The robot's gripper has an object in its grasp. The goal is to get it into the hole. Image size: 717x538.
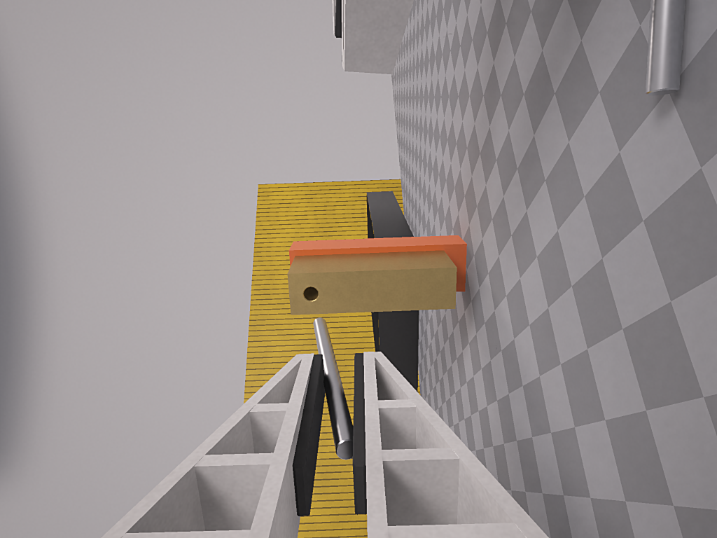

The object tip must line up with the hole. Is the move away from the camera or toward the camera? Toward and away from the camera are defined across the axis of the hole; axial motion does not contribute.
away
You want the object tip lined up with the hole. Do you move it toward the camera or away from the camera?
away
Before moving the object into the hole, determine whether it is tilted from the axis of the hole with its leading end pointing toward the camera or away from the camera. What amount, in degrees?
away, 5.9°
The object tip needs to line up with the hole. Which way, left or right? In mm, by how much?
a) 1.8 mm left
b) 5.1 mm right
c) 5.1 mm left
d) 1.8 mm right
c
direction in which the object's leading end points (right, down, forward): [-0.16, -0.22, 0.96]
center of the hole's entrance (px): (310, 294)
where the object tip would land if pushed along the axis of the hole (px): (324, 292)
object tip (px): (319, 323)
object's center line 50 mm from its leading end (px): (336, 399)
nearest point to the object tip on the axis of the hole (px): (303, 325)
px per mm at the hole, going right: 2.6
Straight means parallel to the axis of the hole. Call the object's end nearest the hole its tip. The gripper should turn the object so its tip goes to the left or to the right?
So the tip goes to the right.
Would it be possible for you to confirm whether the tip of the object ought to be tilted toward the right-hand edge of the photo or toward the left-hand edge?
It ought to be tilted toward the right-hand edge.
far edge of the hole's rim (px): (309, 300)
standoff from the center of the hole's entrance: 29.3 mm
